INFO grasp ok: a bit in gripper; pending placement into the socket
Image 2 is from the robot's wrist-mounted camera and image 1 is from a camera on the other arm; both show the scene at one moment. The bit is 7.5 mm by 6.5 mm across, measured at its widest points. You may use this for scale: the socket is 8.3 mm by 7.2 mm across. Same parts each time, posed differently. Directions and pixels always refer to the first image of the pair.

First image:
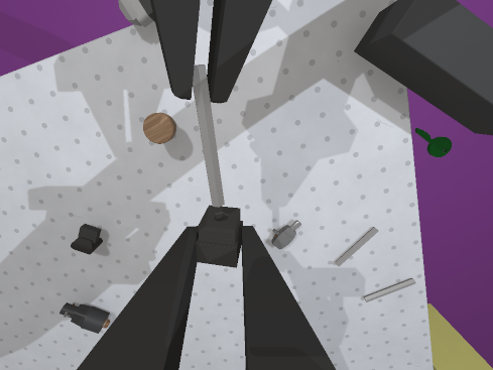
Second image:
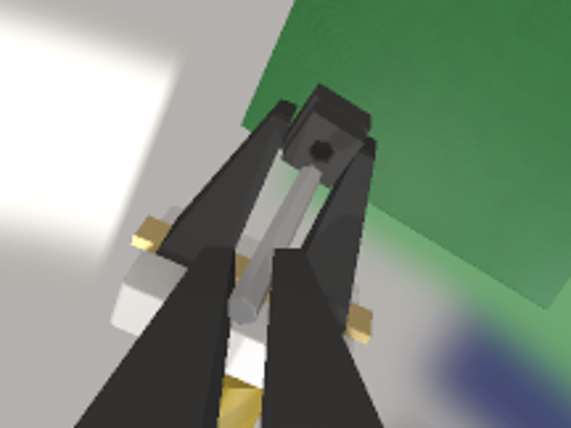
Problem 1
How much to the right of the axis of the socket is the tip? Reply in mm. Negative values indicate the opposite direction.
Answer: -1.2
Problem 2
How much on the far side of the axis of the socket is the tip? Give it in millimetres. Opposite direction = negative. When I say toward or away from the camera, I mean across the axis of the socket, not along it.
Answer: -4.0
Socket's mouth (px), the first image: [220, 216]
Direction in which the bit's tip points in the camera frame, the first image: [0.10, 0.93, 0.36]

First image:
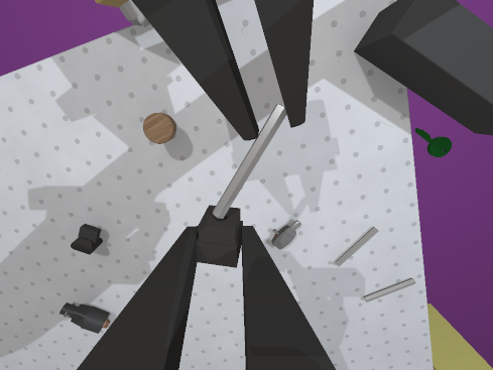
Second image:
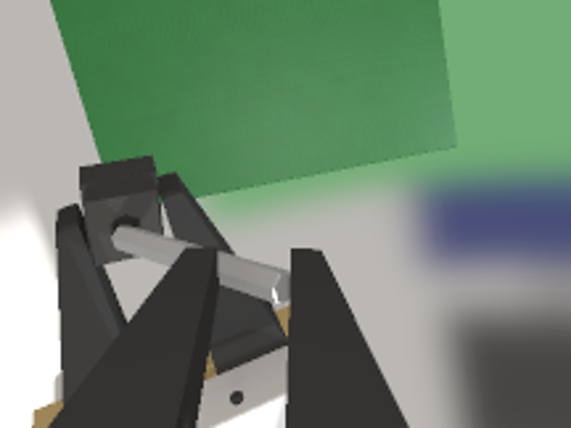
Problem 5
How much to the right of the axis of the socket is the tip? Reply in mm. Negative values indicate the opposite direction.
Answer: -1.8
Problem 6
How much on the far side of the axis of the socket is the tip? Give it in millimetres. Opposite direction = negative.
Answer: -1.3
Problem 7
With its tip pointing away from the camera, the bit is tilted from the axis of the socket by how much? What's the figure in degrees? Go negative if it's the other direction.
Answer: -5
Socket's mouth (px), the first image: [220, 216]
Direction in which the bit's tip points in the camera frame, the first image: [-0.50, 0.84, 0.20]

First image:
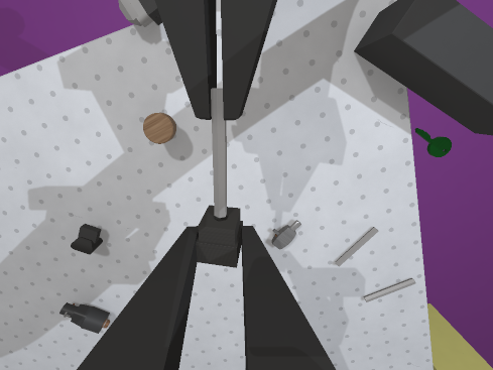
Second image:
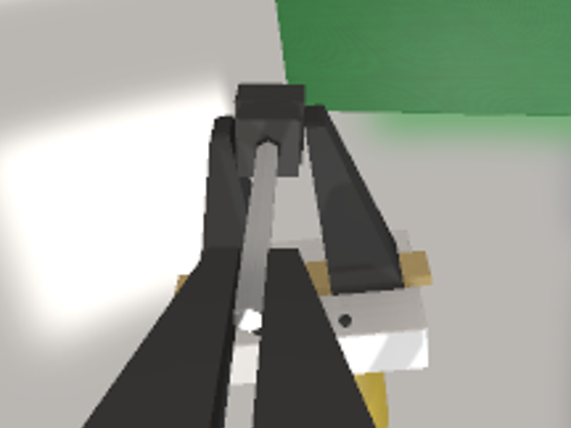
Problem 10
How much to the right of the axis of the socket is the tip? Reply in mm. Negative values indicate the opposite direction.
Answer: 0.0
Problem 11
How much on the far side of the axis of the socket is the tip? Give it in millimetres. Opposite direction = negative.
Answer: 0.0
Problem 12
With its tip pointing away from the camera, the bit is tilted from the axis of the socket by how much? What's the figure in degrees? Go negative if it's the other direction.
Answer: 0
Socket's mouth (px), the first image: [220, 216]
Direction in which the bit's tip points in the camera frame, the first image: [-0.01, 0.93, 0.36]

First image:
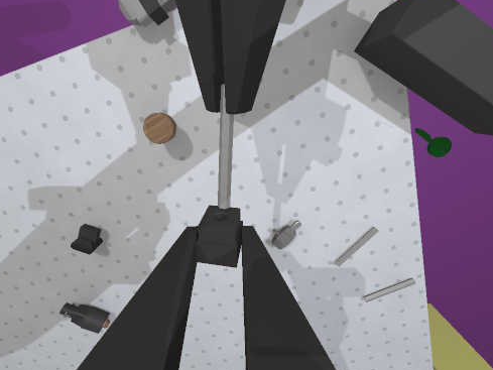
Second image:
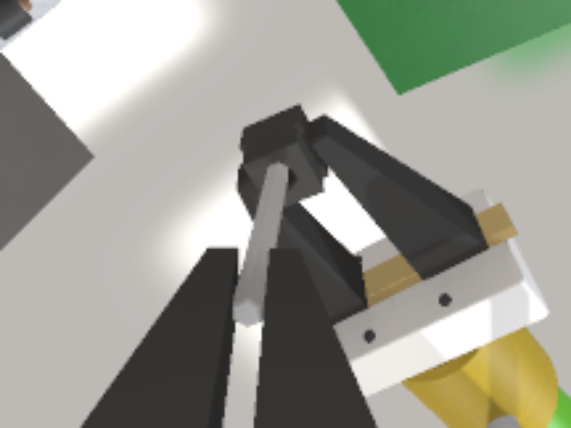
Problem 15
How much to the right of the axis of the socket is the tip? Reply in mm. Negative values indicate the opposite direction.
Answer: 1.9
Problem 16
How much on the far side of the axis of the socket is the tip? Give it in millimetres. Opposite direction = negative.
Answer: 4.8
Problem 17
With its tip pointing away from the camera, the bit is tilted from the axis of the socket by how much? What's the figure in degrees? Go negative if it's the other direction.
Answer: -8
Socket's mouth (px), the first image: [220, 216]
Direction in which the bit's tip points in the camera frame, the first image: [-0.04, 0.97, 0.22]

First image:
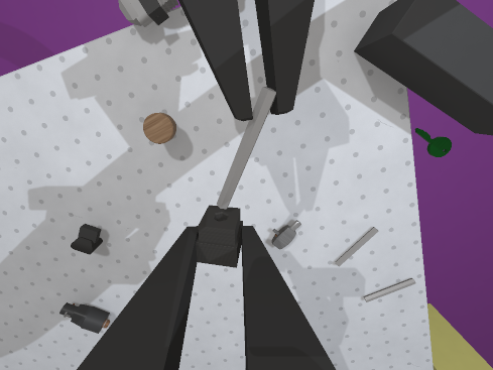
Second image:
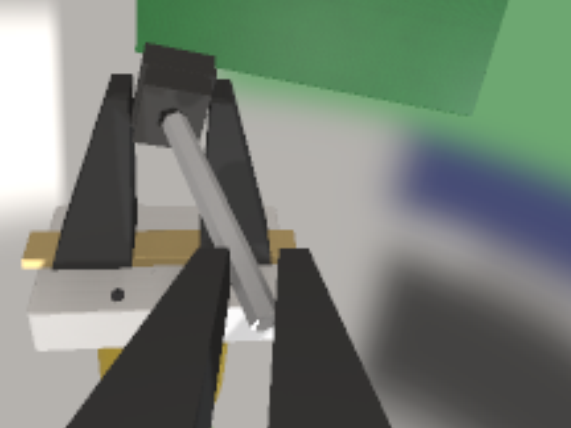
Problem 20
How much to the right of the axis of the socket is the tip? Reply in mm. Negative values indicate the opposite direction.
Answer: 1.0
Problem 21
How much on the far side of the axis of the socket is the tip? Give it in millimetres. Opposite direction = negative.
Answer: 3.2
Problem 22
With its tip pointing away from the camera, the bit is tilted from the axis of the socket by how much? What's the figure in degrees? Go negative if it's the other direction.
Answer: 10
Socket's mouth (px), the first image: [220, 216]
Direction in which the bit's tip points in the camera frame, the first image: [-0.33, 0.82, 0.47]

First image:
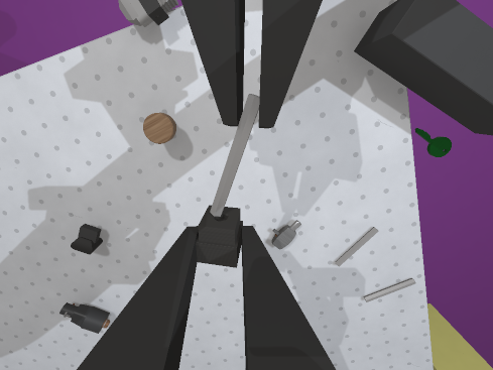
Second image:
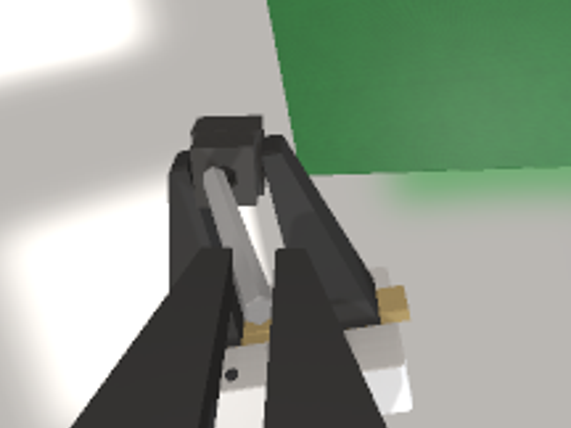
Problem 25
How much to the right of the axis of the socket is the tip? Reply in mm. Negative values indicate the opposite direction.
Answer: -2.8
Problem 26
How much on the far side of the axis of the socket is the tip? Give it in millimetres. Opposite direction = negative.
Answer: 1.8
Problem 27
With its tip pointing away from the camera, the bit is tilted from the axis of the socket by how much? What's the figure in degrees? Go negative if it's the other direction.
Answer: 3
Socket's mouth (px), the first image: [220, 216]
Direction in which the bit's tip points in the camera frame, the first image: [-0.30, 0.88, 0.37]
